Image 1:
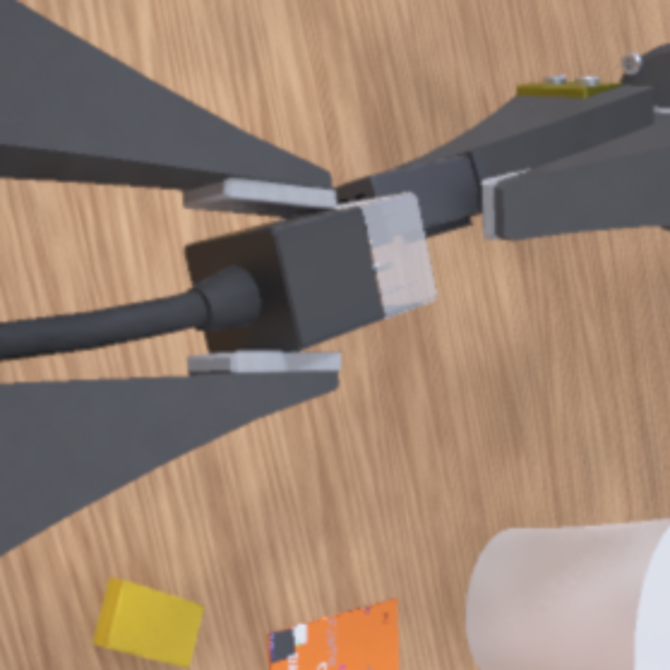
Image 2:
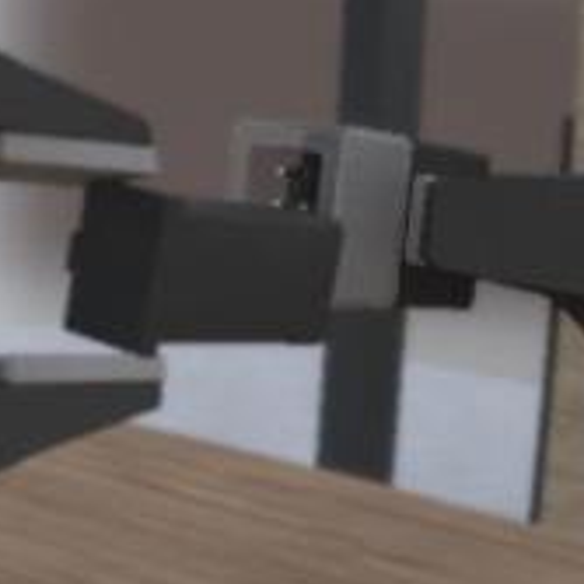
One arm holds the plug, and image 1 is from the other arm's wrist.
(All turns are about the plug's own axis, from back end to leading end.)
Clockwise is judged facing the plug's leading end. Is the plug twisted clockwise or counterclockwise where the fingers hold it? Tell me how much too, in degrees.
17.3° counterclockwise
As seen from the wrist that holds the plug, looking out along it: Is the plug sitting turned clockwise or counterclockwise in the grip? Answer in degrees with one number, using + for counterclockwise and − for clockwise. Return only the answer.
-17.3
